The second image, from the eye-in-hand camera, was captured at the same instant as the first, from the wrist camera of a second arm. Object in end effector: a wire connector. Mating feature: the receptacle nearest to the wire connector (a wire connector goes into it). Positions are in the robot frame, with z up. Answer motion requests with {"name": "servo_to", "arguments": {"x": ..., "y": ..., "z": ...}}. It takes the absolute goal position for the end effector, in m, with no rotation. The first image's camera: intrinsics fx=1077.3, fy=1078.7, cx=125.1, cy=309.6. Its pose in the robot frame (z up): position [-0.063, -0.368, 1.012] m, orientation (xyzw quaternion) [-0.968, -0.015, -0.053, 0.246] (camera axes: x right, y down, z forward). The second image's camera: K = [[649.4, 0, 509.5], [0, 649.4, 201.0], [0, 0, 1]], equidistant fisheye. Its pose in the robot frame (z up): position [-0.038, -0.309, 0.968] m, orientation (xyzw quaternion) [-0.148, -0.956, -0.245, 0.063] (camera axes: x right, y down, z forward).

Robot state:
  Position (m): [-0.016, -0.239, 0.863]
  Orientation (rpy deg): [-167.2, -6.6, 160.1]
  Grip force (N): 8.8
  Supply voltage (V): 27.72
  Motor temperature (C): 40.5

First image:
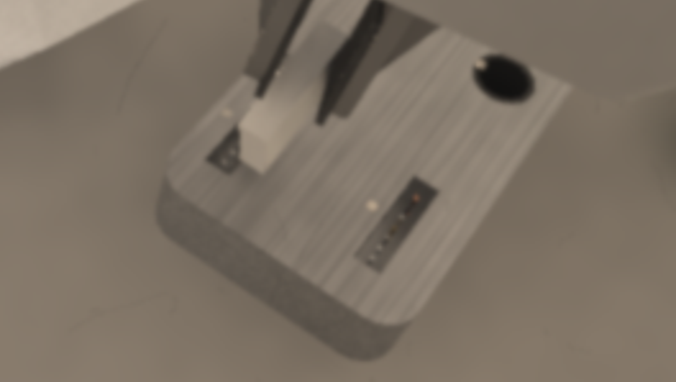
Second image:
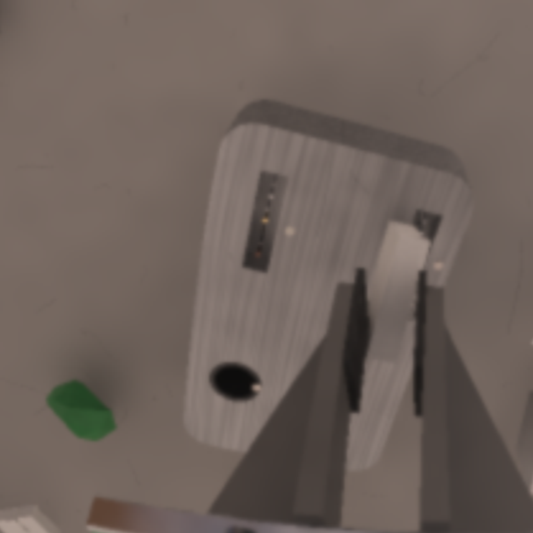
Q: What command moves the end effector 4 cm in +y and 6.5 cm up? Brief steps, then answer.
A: Now at [-0.016, -0.239, 0.863]
Move by [0.000, 0.040, 0.065]
x: -0.016 + 0.000 = -0.016
y: -0.239 + 0.040 = -0.199
z: 0.863 + 0.065 = 0.928
Final answer: {"name": "servo_to", "arguments": {"x": -0.016, "y": -0.199, "z": 0.928}}
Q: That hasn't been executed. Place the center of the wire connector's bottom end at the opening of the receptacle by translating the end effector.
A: {"name": "servo_to", "arguments": {"x": -0.022, "y": -0.237, "z": 0.857}}
